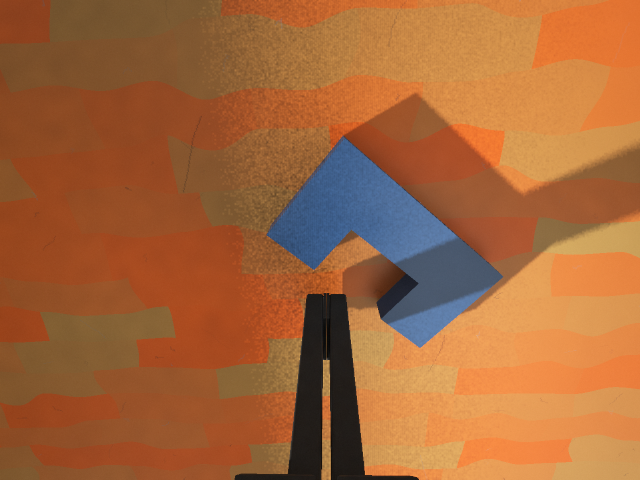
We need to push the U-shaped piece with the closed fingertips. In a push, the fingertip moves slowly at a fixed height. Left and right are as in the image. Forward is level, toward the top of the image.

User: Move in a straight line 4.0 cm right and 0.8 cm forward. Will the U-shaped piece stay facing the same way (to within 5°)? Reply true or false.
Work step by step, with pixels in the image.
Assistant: The push goes from (326, 312) to (415, 299).
In the image, it goes mostly right.
The center of mass is at (389, 244).
The push's line passes below the center of mass.
Pushing right, below the center of mass, turns it counterclockwise.
Answer: false

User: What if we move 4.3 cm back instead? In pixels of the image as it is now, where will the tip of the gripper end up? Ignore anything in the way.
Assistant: (325, 384)

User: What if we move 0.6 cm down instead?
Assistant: (326, 304)
